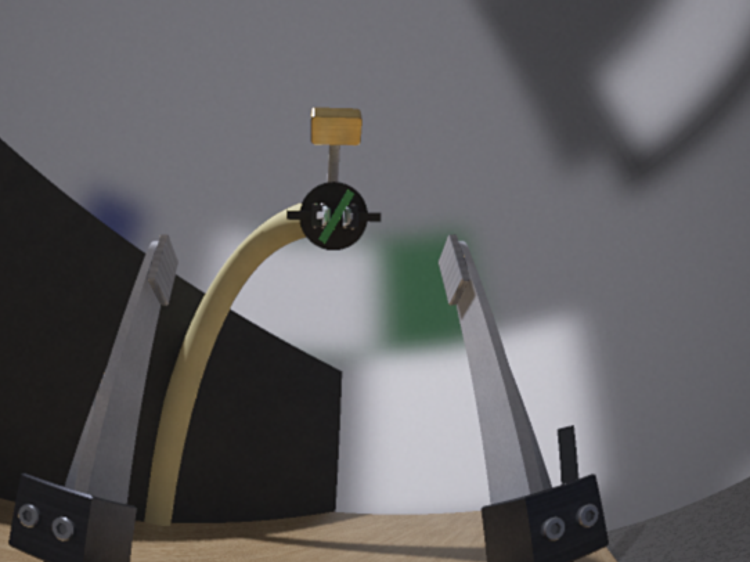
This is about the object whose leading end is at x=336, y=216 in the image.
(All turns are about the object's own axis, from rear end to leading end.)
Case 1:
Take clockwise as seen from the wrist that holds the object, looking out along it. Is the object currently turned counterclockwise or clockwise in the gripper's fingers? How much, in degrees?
Counterclockwise, 29 degrees
